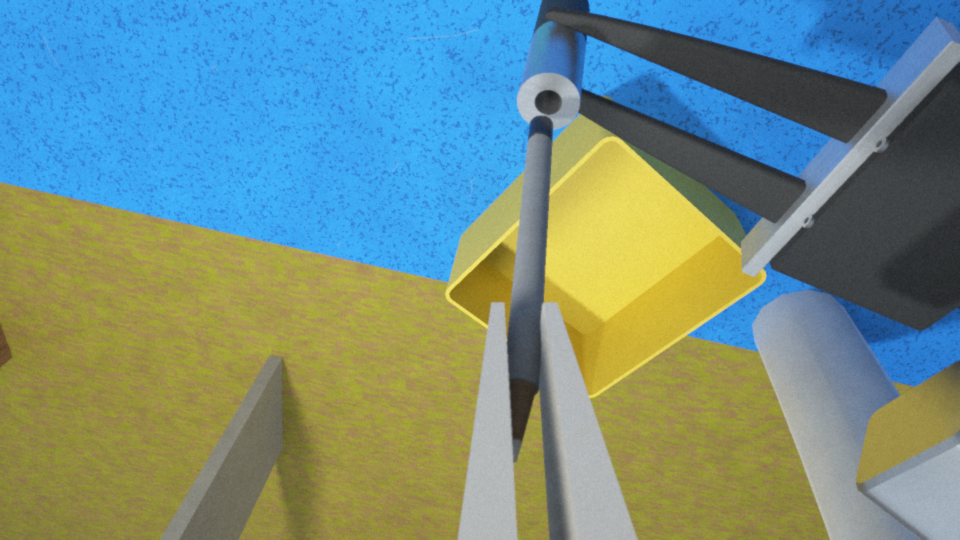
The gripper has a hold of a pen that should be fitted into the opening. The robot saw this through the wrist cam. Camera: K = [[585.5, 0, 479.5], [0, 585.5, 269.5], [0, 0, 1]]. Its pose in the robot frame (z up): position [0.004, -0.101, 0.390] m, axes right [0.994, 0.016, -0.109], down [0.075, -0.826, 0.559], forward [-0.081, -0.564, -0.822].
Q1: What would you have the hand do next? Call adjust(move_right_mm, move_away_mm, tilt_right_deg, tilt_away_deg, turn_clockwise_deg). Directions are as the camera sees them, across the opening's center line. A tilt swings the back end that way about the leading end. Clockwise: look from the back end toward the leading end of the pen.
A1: adjust(0.9, -2.4, -3, -1, 0)
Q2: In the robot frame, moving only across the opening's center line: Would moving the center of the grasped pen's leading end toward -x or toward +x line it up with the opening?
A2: +x
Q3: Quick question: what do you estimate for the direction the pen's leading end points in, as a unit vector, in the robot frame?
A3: [0.01, 0.22, -0.97]
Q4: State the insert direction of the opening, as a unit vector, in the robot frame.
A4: [0.06, 0.20, -0.98]
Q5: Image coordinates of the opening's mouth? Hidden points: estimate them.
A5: x=548, y=102
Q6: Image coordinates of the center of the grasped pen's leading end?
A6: x=541, y=123
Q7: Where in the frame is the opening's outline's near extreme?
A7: x=550, y=89
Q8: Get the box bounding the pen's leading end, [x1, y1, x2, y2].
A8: [532, 116, 550, 131]
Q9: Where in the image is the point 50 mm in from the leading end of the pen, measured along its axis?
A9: x=532, y=240
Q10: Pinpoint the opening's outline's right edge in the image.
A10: x=561, y=104
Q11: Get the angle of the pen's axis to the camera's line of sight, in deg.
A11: 33 degrees
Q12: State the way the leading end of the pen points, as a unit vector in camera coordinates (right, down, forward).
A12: [0.12, -0.73, 0.67]
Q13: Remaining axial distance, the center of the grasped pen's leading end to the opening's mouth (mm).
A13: 8.6 mm
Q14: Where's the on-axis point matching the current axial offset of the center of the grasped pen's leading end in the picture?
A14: x=545, y=117
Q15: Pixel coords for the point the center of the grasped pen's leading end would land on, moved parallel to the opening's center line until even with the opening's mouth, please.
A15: x=544, y=108
